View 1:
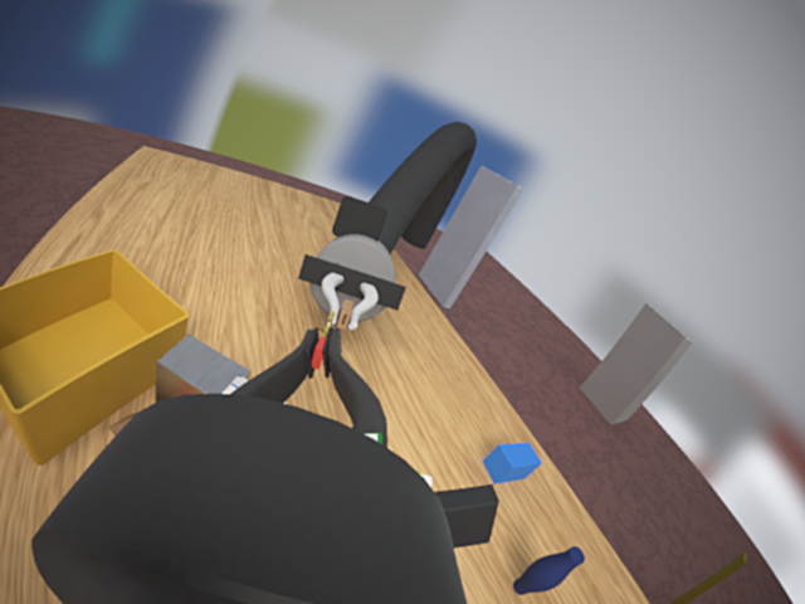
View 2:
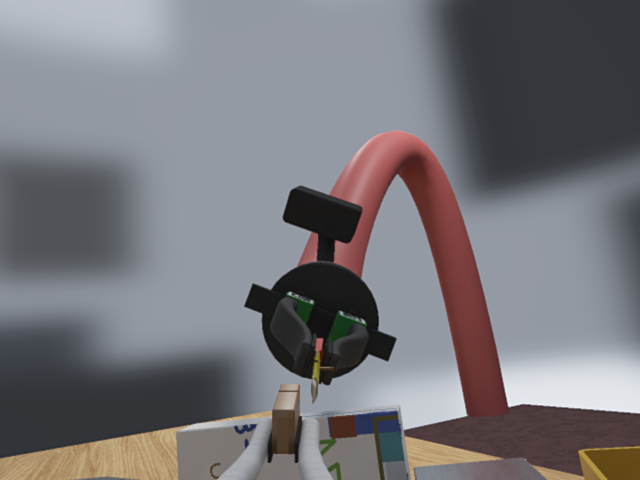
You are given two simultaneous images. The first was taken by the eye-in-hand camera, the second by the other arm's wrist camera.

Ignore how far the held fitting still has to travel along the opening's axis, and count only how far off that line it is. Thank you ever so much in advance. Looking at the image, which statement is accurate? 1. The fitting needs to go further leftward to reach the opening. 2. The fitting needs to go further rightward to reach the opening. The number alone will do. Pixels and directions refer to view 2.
1

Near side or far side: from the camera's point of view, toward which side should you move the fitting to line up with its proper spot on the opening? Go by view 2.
Far side
